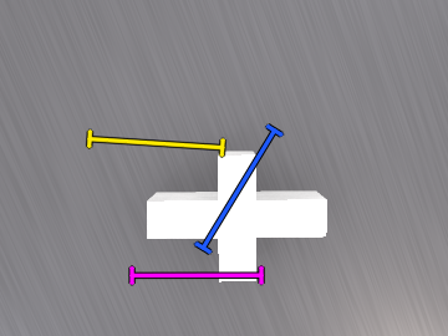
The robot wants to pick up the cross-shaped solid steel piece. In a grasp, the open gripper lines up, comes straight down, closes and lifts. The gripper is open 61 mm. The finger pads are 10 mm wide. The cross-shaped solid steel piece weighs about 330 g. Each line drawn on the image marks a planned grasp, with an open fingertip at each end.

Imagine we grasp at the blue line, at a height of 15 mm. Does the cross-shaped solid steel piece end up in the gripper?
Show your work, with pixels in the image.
Open fingertips: (203, 247) and (274, 130)
Way in: clear.
The fingers overlap it by 8 mm from their tips.
Width at the pads: 42 mm
Once gripped, the pads press on it about 15° from head-on.
Weight: about 330 g
Center of mass: (236, 213), 7 mm horizontally from the middle of where it's gripped
The pads can hold that.
Answer: Yes
